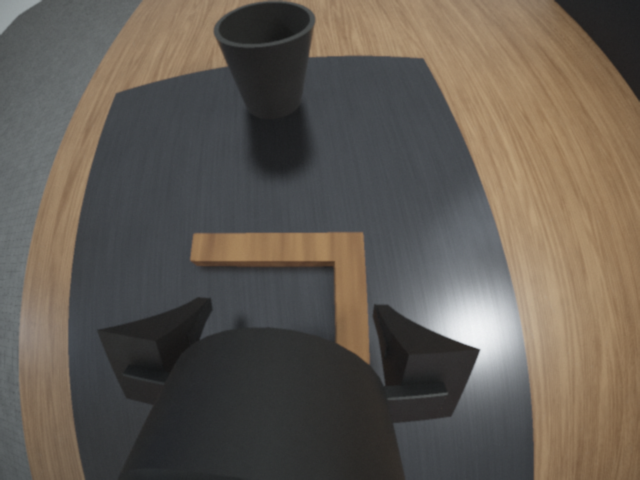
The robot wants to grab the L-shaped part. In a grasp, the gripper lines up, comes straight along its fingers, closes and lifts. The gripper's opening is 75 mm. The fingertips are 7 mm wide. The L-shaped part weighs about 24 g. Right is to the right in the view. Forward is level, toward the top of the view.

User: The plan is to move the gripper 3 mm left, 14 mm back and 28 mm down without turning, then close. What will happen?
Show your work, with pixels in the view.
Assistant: Open fingertips: [221, 334] and [358, 341]
Their height above the table: 9 mm
Way in: a finger hits the L-shaped part at [360, 350].
Answer: A finger hits the L-shaped part on the way in.

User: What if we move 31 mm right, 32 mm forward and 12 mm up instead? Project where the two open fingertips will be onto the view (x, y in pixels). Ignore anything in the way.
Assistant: [276, 230] and [437, 236]
